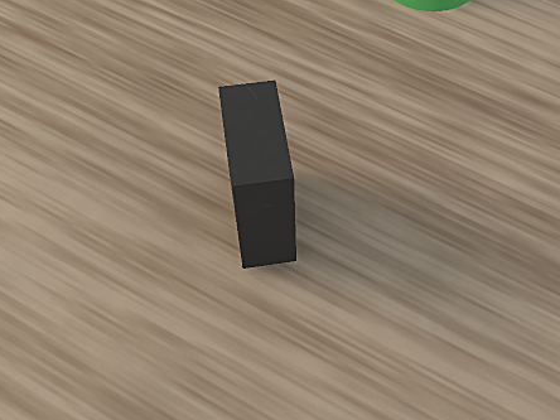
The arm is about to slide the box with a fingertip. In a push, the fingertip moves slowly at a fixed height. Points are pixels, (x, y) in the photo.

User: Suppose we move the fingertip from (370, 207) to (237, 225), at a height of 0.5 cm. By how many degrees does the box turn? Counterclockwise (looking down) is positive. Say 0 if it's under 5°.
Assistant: -50
